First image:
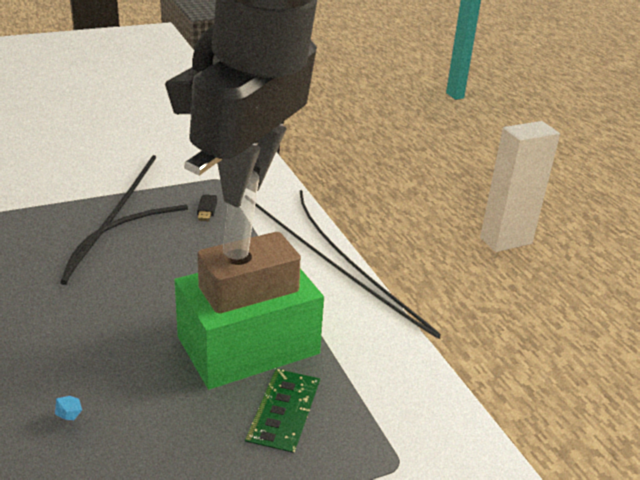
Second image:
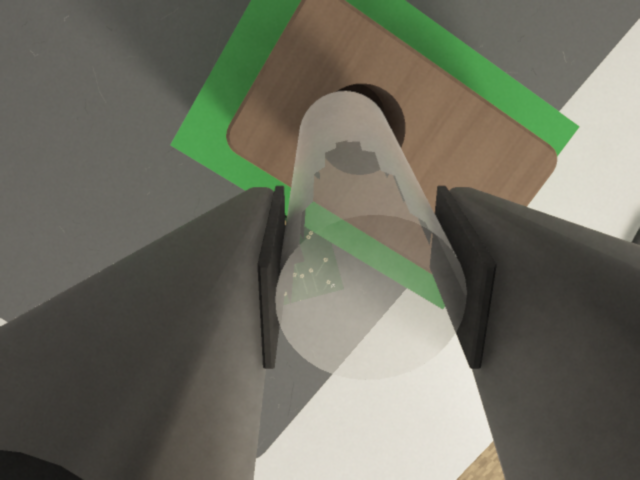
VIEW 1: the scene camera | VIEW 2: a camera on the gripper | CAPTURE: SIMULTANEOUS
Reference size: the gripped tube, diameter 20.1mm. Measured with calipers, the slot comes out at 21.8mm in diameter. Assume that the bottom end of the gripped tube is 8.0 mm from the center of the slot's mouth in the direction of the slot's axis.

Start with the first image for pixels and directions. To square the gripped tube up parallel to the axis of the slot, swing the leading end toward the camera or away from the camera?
Toward

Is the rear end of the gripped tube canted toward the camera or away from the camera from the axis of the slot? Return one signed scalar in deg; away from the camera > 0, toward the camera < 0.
-6

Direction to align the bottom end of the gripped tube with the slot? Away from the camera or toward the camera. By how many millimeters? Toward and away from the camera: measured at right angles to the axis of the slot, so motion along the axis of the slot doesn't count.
Away, 4.2 mm

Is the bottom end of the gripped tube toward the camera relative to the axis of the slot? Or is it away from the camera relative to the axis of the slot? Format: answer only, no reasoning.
Toward

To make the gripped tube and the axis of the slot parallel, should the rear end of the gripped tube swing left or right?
Left

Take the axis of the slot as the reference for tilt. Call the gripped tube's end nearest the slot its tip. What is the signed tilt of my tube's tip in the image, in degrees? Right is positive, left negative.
-6°
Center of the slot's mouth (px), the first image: x=238, y=256
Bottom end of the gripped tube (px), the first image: x=235, y=251
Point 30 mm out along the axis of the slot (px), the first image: x=238, y=225
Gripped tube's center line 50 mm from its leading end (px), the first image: x=241, y=201
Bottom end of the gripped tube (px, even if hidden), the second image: x=343, y=135
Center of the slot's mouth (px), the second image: x=360, y=130
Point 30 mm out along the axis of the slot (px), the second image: x=377, y=144
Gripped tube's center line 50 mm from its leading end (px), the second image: x=357, y=219
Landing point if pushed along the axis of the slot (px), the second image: x=341, y=132
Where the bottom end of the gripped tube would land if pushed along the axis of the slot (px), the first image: x=235, y=260
